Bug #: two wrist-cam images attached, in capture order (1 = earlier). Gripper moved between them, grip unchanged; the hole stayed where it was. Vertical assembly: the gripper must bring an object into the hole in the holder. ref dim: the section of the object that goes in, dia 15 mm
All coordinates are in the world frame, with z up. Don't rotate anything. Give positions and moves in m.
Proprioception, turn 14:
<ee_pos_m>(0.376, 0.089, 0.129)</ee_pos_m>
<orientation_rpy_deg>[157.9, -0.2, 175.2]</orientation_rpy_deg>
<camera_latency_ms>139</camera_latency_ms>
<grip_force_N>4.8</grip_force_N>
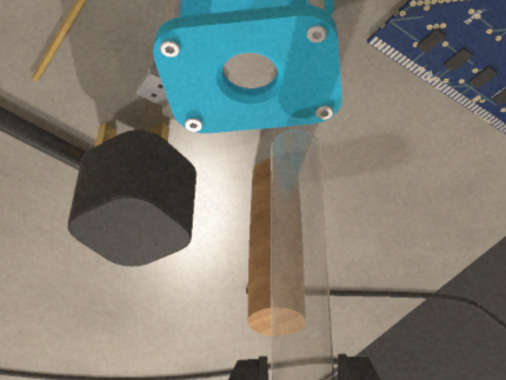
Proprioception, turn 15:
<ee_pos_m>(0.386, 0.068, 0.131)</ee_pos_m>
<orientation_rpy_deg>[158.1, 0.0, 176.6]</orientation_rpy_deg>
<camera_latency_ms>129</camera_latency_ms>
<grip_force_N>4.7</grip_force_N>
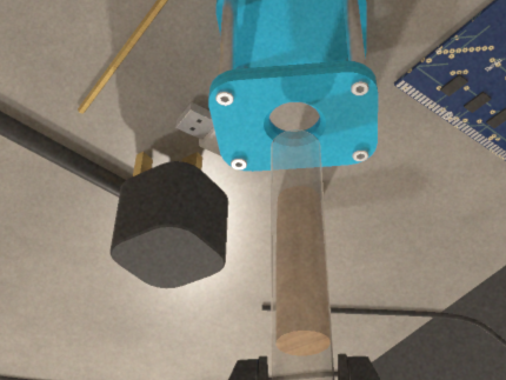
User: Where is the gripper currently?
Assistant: (0.386, 0.068, 0.131)
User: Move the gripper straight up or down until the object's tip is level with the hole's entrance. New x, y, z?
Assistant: (0.386, 0.068, 0.122)
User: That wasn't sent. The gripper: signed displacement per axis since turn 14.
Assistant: (0.010, -0.021, 0.002)
